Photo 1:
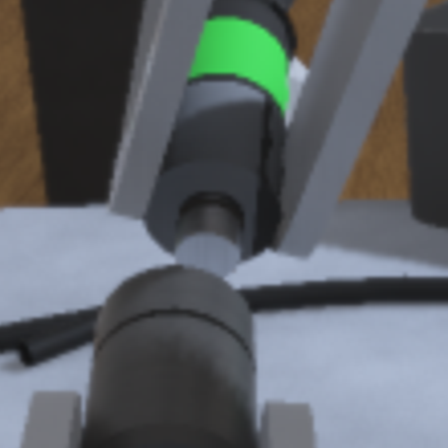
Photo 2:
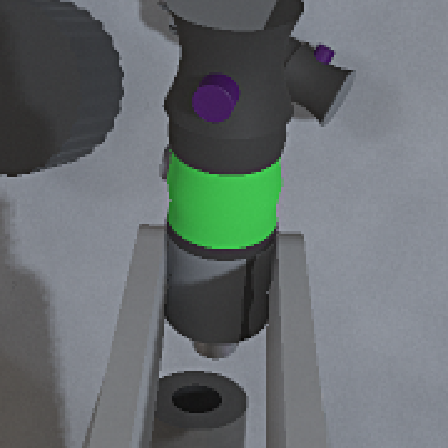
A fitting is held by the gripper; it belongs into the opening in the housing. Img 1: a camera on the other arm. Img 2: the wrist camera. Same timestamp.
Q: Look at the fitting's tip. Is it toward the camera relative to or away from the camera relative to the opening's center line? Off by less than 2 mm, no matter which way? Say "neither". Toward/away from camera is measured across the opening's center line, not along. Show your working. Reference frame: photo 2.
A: Photo 2: leading end at (214, 342), opening at (196, 398)
Photo 1: leading end at (207, 257), opening at (175, 334)
Let g be the gap along the axis, d the offset away from photo 2's camera, and s the offset to the right in photo 2
s ≈ 2.1 mm
In photo 2 it looks 7.2 mm out along the axis: 0.84 g + 0.54 d = 7.2
In photo 1 it looks 7.4 mm out along the axis: 0.54 g - 0.82 d - 0.18 s = 7.4
Solving: g = 10.3 mm, d = -2.7 mm
Answer: toward
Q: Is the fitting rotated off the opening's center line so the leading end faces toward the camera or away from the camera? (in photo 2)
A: away
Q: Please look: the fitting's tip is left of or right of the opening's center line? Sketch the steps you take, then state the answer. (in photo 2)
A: Leading end at (214, 342), opening at (196, 398)
Gap along the axis ≈ 10.3 mm
Pushed straight in, it lands at (211, 410)
Its miss has a component of 15.1 px right
Scale that way ≈ 7.29 px/mm
Offset = 15.1 / 7.29 = 2.1 mm
Answer: right
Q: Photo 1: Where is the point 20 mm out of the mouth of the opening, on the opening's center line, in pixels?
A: (181, 226)
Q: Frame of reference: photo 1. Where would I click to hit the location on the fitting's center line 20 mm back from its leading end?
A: (221, 128)
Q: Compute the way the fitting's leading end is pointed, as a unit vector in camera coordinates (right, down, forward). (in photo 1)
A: [-0.07, 0.63, -0.77]
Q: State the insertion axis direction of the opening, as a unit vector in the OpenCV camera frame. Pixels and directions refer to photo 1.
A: [0.00, 0.45, -0.90]
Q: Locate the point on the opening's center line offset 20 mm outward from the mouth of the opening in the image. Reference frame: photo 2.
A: (203, 266)
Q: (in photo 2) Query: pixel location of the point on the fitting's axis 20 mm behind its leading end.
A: (222, 219)
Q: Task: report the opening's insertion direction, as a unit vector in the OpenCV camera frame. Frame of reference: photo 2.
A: [-0.05, 0.96, 0.26]
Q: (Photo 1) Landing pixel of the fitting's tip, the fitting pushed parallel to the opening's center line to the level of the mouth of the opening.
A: (205, 315)
